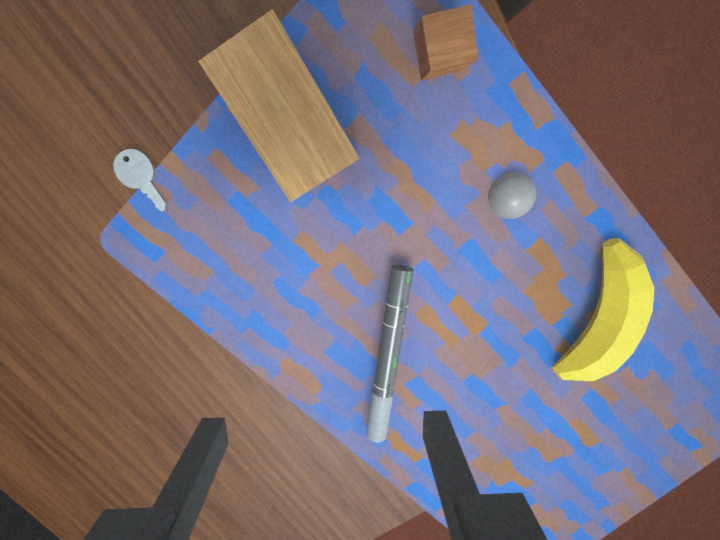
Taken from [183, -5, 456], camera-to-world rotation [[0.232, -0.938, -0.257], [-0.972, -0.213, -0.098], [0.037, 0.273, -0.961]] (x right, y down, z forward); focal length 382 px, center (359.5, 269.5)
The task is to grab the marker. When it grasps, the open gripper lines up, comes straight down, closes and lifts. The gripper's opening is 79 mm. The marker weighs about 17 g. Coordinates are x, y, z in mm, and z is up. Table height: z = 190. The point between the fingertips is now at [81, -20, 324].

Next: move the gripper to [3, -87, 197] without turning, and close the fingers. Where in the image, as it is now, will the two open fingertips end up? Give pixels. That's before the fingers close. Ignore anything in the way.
[346, 417] and [445, 414]

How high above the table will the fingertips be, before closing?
7 mm

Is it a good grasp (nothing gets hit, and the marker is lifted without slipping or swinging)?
Yes

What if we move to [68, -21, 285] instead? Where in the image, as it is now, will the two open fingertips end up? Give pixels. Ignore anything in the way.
[248, 398] and [402, 394]

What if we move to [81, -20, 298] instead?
[244, 391] and [411, 386]

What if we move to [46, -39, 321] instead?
[263, 498] and [442, 491]

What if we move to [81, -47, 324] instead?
[295, 441] and [486, 434]

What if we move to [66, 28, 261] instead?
[171, 361] and [312, 357]

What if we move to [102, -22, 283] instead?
[263, 339] and [423, 335]

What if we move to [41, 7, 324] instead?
[149, 497] and [337, 490]

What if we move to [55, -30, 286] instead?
[260, 424] and [413, 419]
